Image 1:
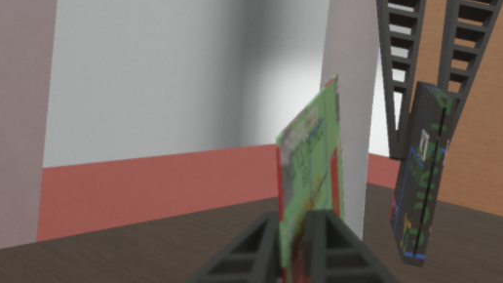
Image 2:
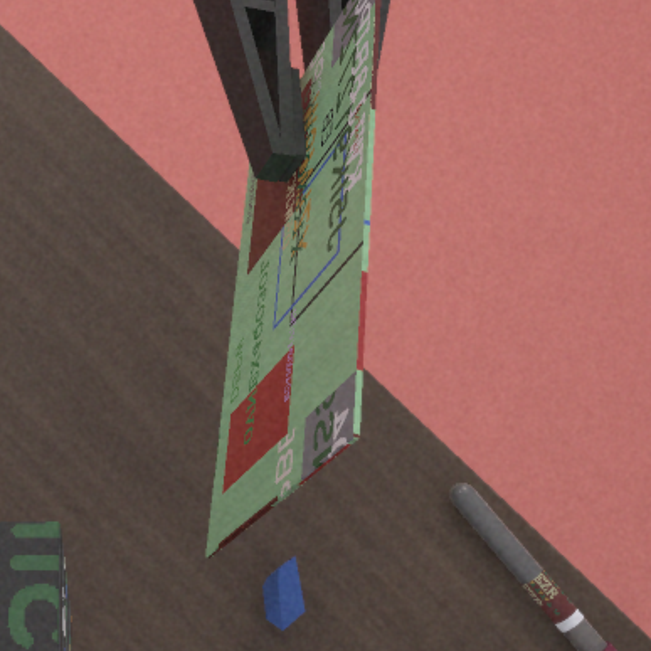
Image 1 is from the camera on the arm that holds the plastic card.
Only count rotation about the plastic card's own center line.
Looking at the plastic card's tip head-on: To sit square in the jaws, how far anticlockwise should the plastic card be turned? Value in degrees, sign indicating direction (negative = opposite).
0
